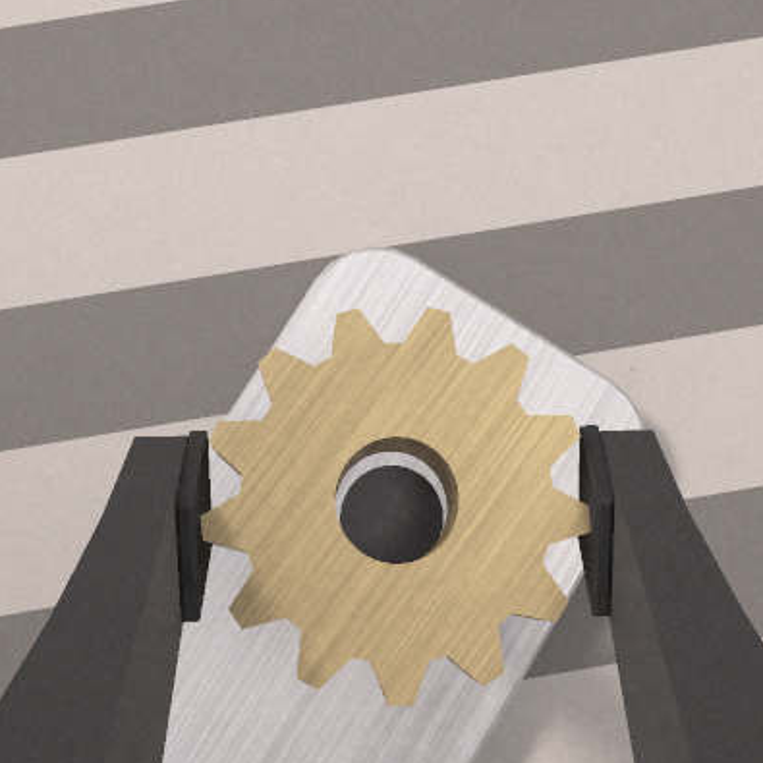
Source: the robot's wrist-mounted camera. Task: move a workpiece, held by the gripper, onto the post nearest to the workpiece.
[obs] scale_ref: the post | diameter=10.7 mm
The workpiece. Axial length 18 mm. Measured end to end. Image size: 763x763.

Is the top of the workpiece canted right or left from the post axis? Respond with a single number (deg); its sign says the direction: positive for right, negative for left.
2
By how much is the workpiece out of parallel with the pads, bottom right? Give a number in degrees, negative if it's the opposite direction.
-2
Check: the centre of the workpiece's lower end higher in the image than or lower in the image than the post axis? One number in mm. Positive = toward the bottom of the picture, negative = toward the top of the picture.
-1
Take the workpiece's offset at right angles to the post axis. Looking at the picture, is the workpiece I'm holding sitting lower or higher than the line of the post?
higher
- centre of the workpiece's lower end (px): (390, 508)
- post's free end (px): (391, 517)
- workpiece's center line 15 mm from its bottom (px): (395, 501)
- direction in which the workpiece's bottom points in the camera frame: [-0.03, 0.26, 0.96]
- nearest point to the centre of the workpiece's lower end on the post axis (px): (391, 516)
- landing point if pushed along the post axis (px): (390, 509)
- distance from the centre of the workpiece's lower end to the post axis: 1 mm
